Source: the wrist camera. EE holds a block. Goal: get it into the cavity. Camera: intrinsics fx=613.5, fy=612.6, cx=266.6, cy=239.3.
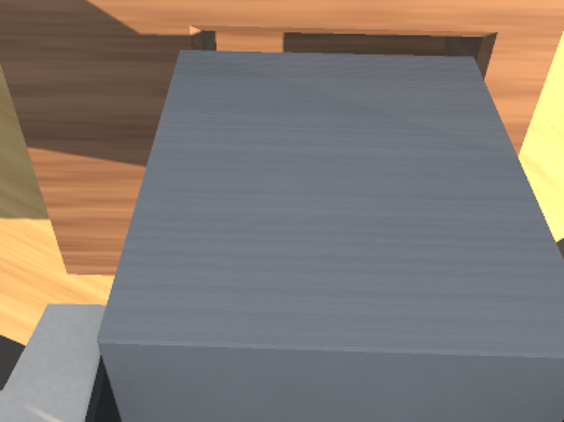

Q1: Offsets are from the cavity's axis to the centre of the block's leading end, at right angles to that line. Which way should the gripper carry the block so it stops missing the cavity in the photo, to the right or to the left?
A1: It should carry it to the right.
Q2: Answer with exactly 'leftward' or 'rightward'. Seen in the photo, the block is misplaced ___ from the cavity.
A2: leftward
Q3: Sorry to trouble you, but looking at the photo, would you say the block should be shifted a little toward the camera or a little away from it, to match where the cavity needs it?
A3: away
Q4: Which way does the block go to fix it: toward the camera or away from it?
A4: Away from the camera, 0.9 mm.
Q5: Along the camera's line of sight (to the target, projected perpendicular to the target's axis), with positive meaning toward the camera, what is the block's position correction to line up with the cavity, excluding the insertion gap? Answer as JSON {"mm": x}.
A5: {"mm": -0.9}
